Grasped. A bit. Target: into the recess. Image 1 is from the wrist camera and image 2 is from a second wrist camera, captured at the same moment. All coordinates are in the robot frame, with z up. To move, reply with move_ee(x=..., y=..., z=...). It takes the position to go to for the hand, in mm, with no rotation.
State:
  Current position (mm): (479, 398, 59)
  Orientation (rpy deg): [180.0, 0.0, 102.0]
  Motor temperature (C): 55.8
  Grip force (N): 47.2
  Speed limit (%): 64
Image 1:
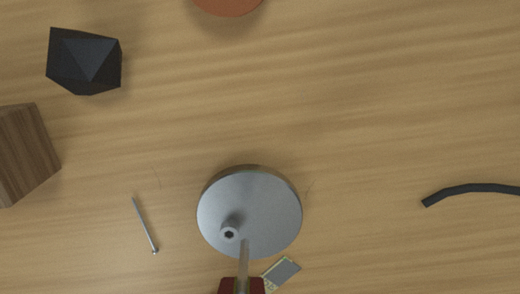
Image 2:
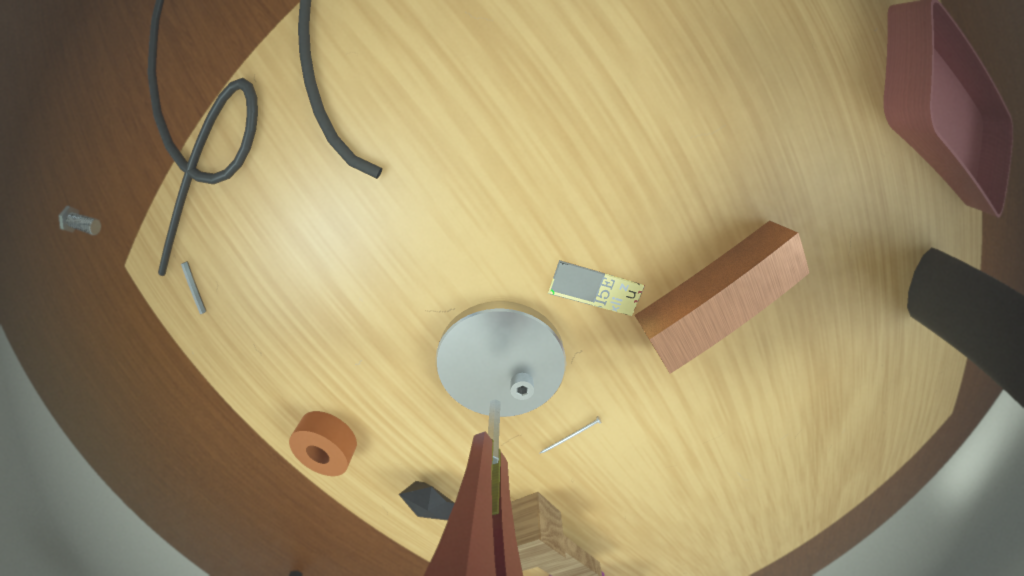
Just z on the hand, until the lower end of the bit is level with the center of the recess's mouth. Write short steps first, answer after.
Now at (479, 398, 59)
Move by (0, 0, -16)
x: 479 + 0 = 479
y: 398 + 0 = 398
z: 59 - 16 = 43
Final answer: move_ee(x=479, y=398, z=43)
